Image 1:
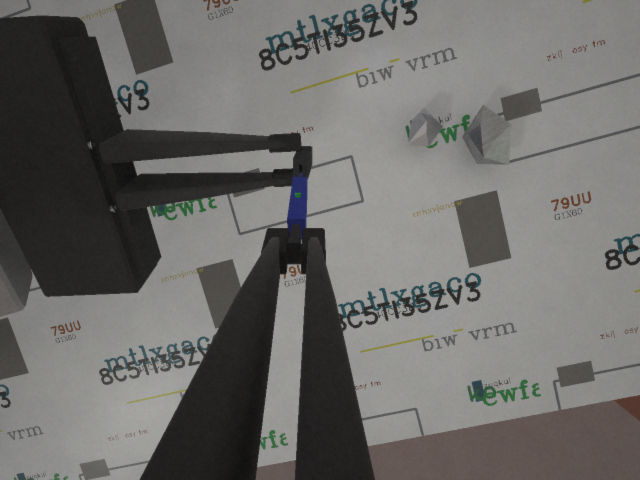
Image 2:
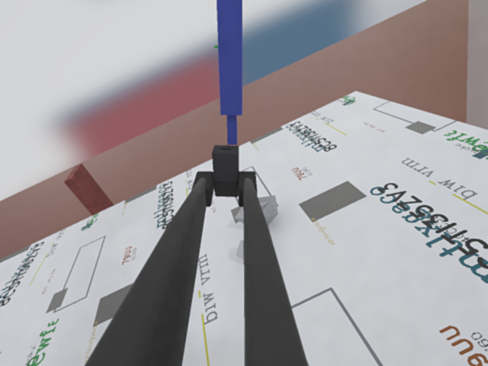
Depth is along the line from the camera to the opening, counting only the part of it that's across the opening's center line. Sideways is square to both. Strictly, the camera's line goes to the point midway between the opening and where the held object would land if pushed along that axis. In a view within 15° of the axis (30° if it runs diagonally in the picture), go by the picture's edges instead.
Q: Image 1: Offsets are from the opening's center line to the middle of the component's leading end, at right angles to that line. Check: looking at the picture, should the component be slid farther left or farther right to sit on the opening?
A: Farther left
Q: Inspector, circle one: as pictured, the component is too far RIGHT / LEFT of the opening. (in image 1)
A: Right
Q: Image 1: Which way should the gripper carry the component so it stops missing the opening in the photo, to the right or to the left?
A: It should carry it to the left.
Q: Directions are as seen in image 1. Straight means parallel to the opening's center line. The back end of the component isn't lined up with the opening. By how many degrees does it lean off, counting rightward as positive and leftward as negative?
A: +4.8°
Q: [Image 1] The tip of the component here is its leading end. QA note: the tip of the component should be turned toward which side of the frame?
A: Right
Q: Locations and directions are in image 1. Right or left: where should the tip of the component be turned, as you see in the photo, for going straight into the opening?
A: right
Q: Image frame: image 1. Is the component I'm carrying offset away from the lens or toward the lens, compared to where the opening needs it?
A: It's offset away from the lens.
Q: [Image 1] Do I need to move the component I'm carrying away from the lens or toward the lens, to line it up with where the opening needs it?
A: I need to move it toward the lens.
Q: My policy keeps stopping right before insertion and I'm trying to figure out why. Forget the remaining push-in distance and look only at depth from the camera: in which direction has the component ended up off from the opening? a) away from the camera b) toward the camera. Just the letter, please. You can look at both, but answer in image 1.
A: a
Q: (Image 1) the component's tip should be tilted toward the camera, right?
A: yes
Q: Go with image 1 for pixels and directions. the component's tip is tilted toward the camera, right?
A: no
